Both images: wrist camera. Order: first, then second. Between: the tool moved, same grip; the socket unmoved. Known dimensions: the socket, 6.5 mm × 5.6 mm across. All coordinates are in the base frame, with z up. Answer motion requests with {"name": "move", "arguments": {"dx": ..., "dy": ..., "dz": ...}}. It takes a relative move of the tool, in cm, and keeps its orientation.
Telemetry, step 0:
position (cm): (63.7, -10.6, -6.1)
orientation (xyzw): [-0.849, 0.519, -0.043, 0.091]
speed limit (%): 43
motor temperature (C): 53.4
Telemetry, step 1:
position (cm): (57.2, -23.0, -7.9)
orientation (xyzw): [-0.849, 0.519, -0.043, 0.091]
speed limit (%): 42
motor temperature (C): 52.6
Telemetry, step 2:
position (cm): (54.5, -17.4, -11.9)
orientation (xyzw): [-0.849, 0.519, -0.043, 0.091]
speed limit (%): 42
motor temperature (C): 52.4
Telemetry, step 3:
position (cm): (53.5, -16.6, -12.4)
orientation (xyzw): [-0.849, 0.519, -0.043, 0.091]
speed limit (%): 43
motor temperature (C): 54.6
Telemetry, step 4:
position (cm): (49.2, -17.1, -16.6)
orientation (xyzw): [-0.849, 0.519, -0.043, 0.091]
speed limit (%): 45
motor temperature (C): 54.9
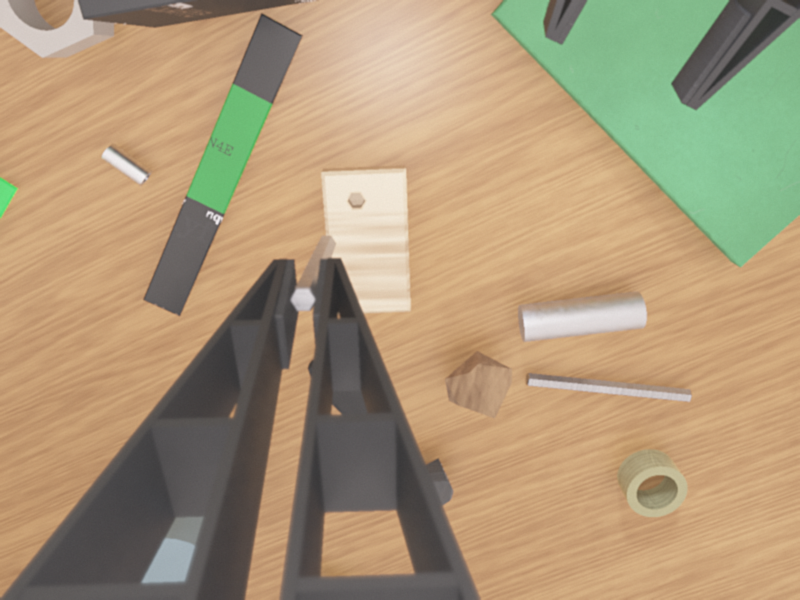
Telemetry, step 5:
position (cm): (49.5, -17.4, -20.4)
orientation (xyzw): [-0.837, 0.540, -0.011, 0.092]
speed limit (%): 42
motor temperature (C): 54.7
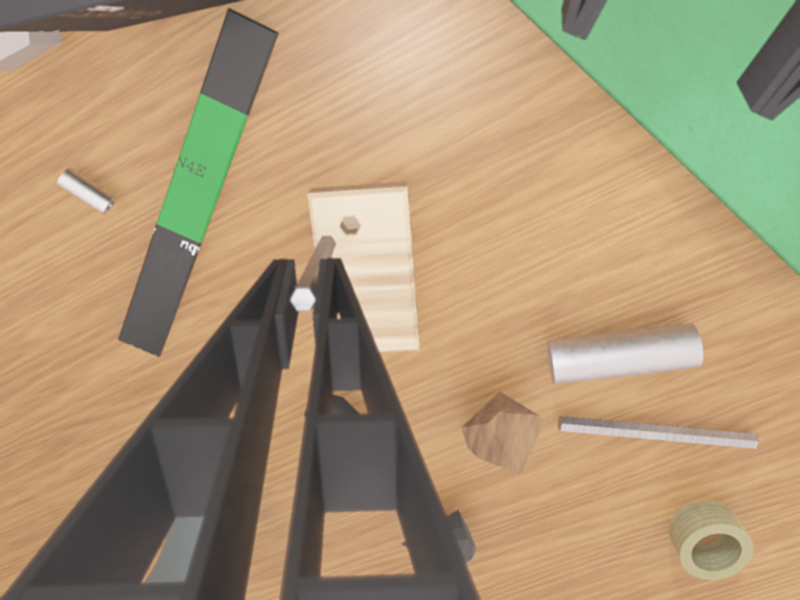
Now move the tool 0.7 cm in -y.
{"name": "move", "arguments": {"dx": 0.0, "dy": -0.7, "dz": 0.0}}
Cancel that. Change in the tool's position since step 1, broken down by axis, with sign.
(-7.7, 5.6, -12.5)
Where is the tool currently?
(49.5, -17.4, -20.4)
